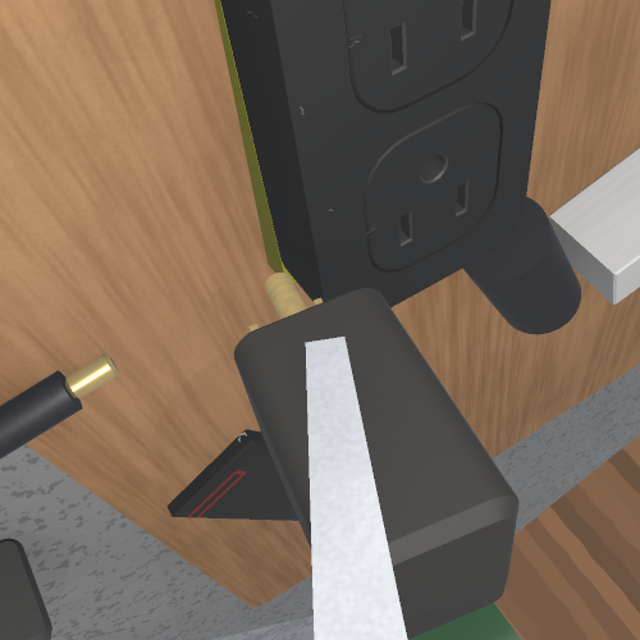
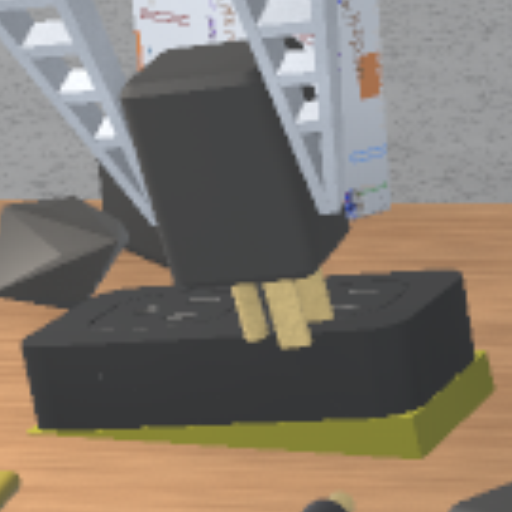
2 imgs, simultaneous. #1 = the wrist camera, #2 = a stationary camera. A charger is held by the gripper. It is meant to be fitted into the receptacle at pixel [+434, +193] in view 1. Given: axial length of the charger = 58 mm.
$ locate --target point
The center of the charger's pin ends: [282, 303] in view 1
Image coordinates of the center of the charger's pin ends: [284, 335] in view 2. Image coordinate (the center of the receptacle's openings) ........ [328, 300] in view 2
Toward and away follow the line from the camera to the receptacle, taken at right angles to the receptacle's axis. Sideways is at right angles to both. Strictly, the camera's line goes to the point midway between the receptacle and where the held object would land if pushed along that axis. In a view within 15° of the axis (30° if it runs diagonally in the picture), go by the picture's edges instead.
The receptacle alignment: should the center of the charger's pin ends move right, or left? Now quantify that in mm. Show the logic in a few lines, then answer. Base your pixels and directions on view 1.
Tip at [282, 303], receptacle at [434, 193]
Gap along the axis ≈ 2.2 mm
Pushed straight in, it lands at [276, 296]
Its miss has a component of 185.0 px left
Scale that way ≈ 5.58 px/mm
Offset = 185.0 / 5.58 = 33.2 mm
So: Right, 33.2 mm
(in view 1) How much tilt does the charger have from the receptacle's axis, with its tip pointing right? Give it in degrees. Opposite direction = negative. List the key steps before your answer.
Tip at [282, 303]
50 mm back along its center line: [408, 542]
If it were straight, that would be at [454, 523]
The difference has a component of 42.0 px left
At about 7.12 px/mm, that's 42.0 / 7.12 = 5.9 mm
Its tail end leans asin(5.9 / 50) = 7° that way, so its tip points right
So: 7
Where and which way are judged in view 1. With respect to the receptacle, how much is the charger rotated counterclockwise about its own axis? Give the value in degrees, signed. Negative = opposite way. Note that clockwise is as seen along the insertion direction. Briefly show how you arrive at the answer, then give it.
Across its tip, its midline runs from [245, 318] to [318, 288]
Matched to the receptacle, that would run from [245, 318] to [318, 288]
So it's rolled about 0°
So: 0
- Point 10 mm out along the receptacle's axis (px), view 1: [468, 223]
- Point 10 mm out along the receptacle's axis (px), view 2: [320, 254]
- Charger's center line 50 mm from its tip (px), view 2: [218, 97]
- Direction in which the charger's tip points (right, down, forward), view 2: [0.20, 0.85, 0.48]
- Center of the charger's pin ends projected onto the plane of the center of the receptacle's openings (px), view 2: [286, 345]
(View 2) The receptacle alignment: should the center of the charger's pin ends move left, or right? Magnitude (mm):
Right, 10.1 mm
